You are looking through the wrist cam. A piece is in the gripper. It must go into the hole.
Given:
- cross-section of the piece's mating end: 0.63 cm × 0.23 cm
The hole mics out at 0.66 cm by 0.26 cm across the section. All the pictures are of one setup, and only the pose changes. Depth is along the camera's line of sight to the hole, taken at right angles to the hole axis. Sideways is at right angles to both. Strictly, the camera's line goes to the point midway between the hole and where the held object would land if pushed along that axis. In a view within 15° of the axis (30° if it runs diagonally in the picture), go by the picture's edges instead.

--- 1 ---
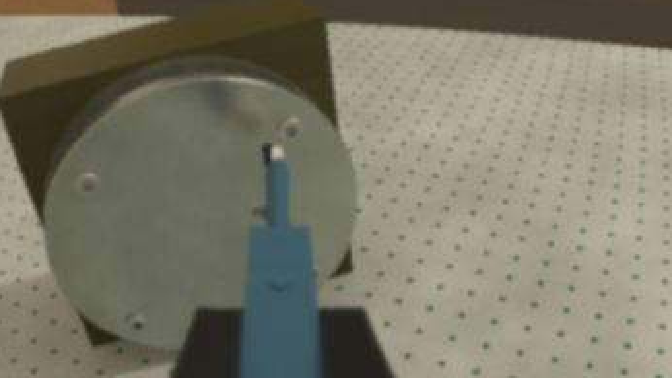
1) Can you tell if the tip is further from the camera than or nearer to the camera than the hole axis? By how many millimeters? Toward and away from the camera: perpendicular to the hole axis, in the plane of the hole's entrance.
Nearer, 5 mm
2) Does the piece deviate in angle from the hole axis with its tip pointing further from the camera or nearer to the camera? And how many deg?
Further, 12.7 degrees

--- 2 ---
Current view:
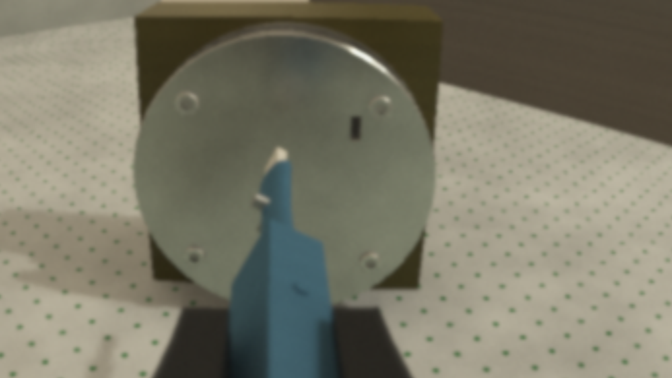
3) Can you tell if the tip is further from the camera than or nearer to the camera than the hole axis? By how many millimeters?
0 mm
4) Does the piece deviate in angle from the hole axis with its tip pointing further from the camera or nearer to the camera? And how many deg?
Nearer, 1.0 degrees

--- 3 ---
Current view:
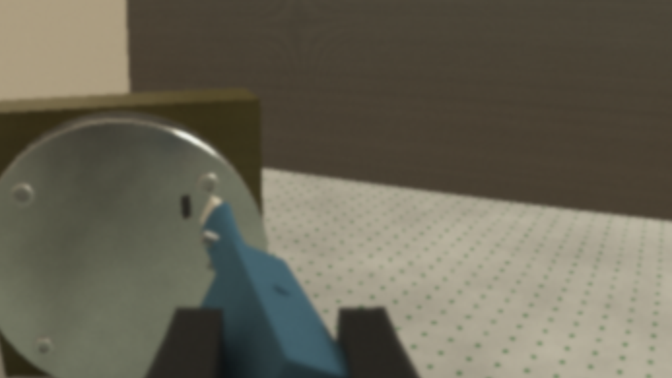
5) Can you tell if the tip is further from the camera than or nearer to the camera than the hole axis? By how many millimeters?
Nearer, 6 mm
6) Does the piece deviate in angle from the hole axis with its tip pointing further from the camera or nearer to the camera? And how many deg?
0.0 degrees

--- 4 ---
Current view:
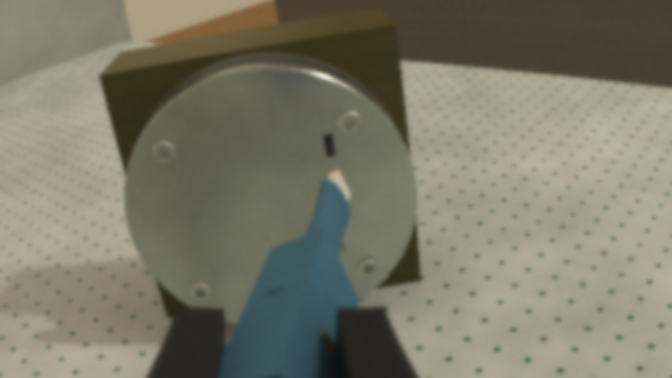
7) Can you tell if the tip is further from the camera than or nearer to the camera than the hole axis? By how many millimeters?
Nearer, 1 mm
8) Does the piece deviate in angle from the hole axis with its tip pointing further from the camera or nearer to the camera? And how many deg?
Further, 7.1 degrees

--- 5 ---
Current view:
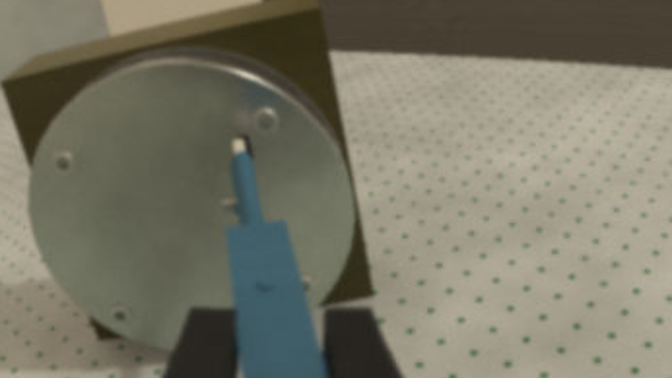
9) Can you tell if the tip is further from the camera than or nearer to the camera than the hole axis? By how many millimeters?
Nearer, 1 mm
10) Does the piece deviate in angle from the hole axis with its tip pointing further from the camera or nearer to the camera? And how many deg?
Nearer, 1.0 degrees

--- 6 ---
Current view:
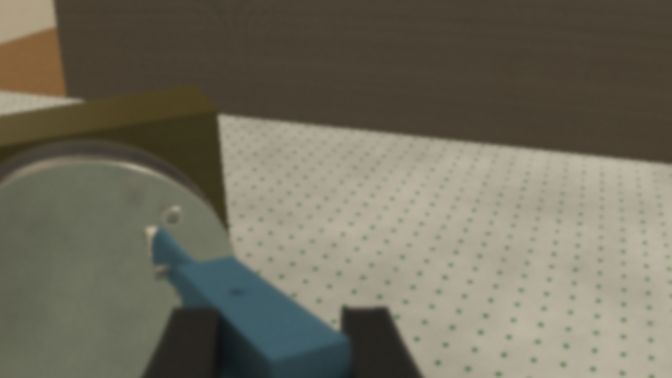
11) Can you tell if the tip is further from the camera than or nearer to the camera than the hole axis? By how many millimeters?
Nearer, 7 mm
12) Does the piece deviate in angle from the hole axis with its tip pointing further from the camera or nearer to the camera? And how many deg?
Further, 12.0 degrees

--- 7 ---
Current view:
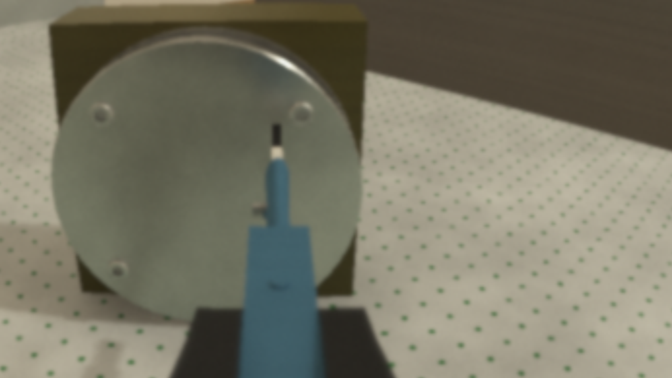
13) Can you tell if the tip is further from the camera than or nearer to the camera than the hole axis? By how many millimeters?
0 mm
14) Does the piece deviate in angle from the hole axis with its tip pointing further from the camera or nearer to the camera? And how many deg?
0.0 degrees

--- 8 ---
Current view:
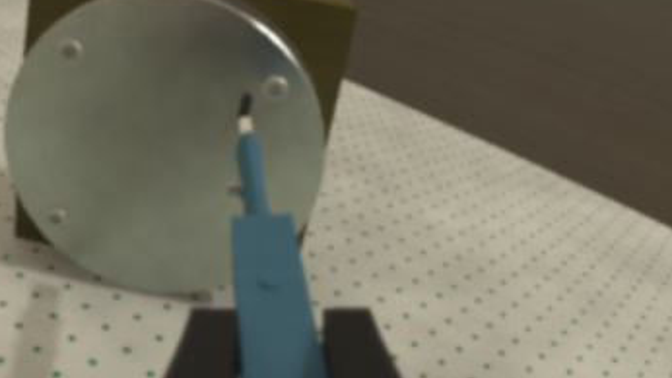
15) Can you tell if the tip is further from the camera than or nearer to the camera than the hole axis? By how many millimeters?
Further, 1 mm
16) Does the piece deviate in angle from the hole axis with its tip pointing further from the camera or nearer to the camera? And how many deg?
Nearer, 5.9 degrees
